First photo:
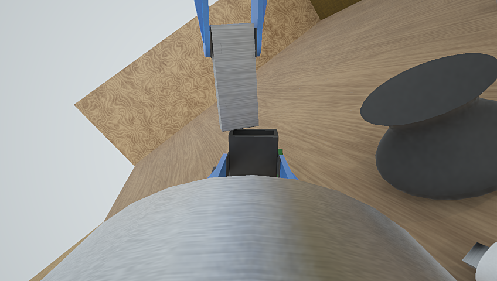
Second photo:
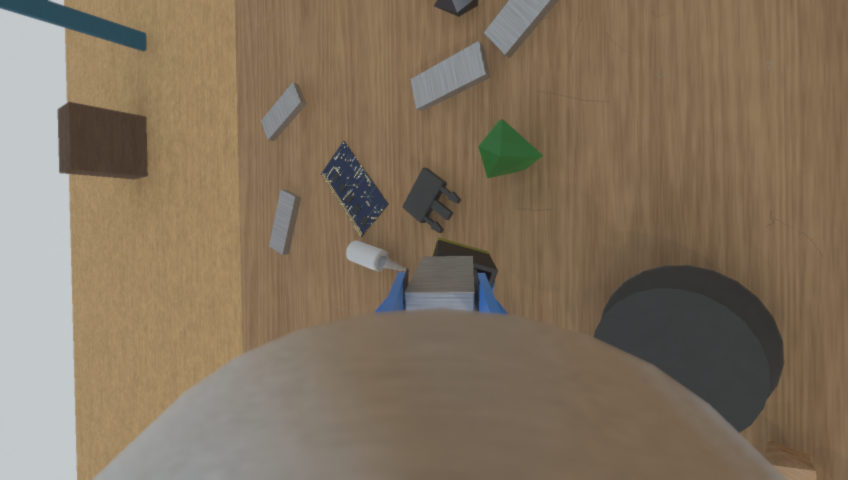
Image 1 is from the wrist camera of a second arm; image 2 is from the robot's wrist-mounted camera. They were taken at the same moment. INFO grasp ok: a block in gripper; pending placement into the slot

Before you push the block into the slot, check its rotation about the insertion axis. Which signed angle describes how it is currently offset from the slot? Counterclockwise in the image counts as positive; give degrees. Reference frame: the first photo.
+18°

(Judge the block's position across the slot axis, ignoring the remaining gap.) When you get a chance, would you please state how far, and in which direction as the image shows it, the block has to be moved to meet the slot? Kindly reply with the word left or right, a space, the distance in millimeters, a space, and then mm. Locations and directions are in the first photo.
right 9.6 mm

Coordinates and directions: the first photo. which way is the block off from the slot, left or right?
left

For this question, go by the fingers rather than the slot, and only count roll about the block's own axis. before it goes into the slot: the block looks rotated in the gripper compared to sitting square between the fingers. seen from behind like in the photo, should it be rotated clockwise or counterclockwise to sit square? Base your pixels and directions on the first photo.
clockwise

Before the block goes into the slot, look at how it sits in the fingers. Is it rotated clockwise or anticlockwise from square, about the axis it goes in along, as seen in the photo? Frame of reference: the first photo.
It's rotated anticlockwise from square.

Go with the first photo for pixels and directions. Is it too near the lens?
No

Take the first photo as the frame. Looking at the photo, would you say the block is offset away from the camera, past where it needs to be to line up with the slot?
Yes

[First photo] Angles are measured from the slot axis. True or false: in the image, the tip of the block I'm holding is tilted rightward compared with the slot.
True

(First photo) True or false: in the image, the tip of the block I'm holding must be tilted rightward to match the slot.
False
